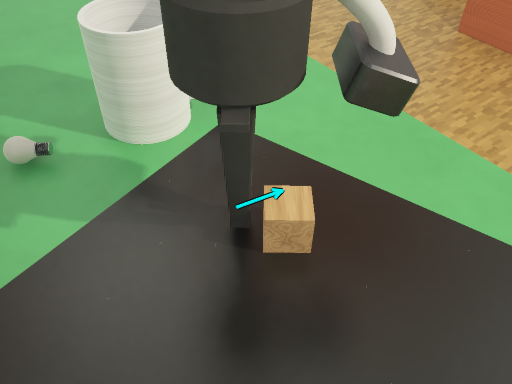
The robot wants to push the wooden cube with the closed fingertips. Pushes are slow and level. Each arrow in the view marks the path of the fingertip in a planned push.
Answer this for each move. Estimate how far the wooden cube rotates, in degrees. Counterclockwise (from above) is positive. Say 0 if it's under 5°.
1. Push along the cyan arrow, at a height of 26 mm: -37
